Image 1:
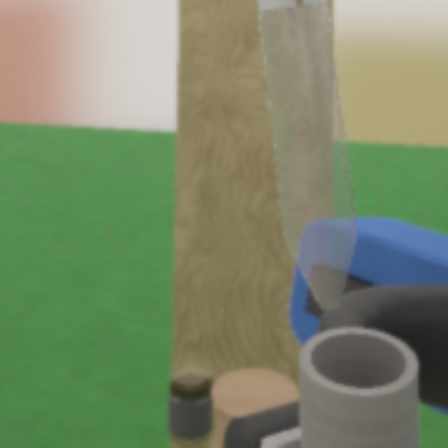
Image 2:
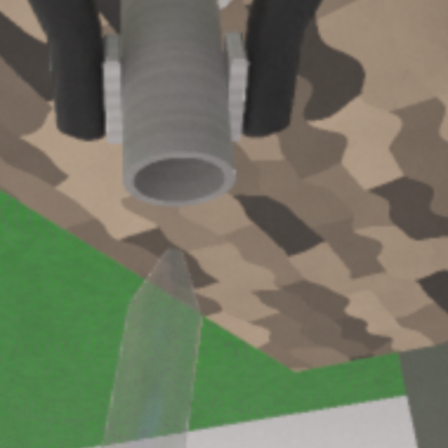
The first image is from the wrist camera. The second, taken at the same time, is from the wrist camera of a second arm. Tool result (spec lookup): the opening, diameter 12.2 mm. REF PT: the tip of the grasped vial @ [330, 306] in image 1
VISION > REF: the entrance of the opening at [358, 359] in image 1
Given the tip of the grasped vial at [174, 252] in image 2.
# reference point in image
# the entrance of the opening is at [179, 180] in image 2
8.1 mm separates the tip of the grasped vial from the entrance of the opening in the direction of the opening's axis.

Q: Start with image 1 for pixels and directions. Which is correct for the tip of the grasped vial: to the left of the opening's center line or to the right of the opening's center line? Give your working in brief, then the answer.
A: Leading end at [330, 306], opening at [358, 359]
Gap along the axis ≈ 8.1 mm
Pushed straight in, it lands at [330, 373]
Its miss has a component of 27.6 px to the left
Scale that way ≈ 8.0 px/mm
Offset = 27.6 / 8.0 = 3.4 mm
Answer: left

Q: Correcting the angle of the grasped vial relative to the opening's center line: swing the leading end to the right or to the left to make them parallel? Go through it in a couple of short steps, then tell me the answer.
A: Leading end at [330, 306]
30 mm back along its center line: [299, 61]
If it were straight, that would be at [326, 64]
The difference has a component of 28.4 px to the left
At about 7.73 px/mm, that's 28.4 / 7.73 = 3.7 mm
Its tail end leans asin(3.7 / 30) = 7° that way, so its leading end points to the right
Answer: left

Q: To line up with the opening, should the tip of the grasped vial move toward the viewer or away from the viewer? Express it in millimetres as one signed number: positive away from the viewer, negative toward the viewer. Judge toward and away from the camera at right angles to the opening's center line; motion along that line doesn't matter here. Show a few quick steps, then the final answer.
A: Image 1: leading end at [330, 306], opening at [358, 359]
Image 2: leading end at [174, 252], opening at [179, 180]
Let g be the gap along the axis, d the offset away from image 1's camera, and s the offset to the right in image 1
s ≈ -3.5 mm
In image 1 it looks 5.4 mm out along the axis: 0.87 g + 0.49 d + 0.01 s = 5.4
In image 2 it looks 9.4 mm out along the axis: 0.88 g - 0.4 d - 0.25 s = 9.4
Solving: g = 8.2 mm, d = -3.4 mm
Answer: 3.4

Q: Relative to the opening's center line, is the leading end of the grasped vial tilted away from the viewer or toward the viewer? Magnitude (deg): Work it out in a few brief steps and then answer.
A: If it were straight, the grasped vial would be seen about 63° from end-on
It's seen about 72° from end-on
Its tail end leans 72 - 63 = 9° away from the viewer, so its leading end points toward the viewer
Answer: toward, 9 degrees
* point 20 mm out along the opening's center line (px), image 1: [355, 200]
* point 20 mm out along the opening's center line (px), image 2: [187, 329]
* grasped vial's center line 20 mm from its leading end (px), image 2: [150, 406]
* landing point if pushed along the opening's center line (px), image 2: [172, 197]
